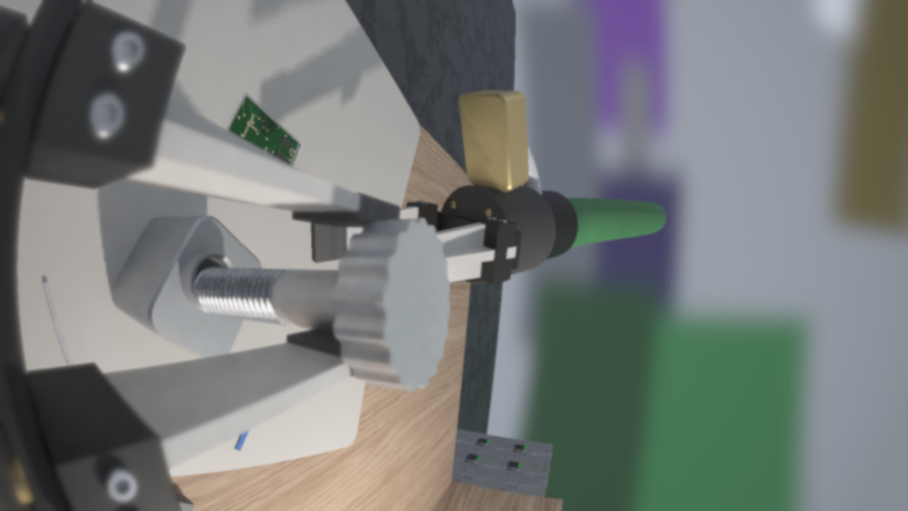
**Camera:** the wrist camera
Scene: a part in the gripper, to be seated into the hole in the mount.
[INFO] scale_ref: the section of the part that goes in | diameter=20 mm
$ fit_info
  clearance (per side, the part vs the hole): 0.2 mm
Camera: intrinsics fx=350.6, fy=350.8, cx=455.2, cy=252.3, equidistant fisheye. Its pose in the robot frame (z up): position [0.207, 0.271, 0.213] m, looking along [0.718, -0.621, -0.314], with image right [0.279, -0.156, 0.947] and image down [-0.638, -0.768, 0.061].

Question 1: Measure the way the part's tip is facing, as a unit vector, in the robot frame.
[-0.07, -0.04, -1.00]

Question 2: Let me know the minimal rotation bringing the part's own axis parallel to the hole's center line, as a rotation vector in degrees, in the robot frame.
[2, -4, 0]

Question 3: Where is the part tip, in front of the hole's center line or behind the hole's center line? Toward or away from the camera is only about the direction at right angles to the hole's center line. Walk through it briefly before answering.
Tip at [210, 290], hole at [215, 280]
Gap along the axis ≈ 0.9 mm
Pushed straight in, it lands at [209, 290]
Its miss has a component of 3.7 px toward the viewer
Scale that way ≈ 1.8 px/mm
Offset = 3.7 / 1.8 = 2.1 mm
So: in front

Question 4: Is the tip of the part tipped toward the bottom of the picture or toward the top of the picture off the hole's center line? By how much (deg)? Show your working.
Tip at [210, 290]
50 mm back along its center line: [288, 297]
If it were straight, that would be at [285, 309]
The difference has a component of 12.1 px toward the top of the picture
At about 2.91 px/mm, that's 12.1 / 2.91 = 4.2 mm
Its rear end leans asin(4.2 / 50) = 5° that way, so its tip points toward the bottom of the picture
So: 5 degrees down

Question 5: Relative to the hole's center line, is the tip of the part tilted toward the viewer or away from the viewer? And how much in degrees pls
1 degree toward
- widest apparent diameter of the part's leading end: 42 px
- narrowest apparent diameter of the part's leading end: 32 px
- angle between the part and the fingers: 92 degrees
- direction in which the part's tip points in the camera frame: [-0.96, 0.02, 0.29]
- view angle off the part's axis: 33 degrees
